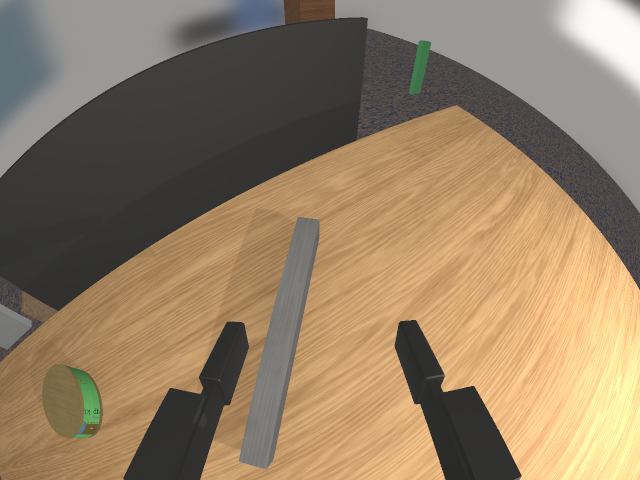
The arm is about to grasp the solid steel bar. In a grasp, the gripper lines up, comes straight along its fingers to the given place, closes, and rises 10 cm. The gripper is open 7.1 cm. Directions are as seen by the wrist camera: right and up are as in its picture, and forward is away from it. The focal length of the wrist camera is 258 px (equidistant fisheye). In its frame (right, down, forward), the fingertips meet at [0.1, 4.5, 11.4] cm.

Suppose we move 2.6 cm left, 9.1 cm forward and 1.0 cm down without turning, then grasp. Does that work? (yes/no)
no

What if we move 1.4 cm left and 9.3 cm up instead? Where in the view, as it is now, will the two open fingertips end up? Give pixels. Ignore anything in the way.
[220, 142] and [366, 136]

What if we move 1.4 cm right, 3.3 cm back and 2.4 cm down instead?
[265, 421] and [442, 410]

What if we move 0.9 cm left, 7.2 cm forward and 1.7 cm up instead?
[261, 279] and [357, 278]

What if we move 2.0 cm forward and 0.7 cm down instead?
[257, 333] and [385, 332]

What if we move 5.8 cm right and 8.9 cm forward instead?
[349, 296] and [430, 292]

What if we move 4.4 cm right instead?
[339, 337] and [473, 325]

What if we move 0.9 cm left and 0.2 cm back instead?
[228, 335] and [379, 337]

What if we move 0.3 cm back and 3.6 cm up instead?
[241, 260] and [401, 259]
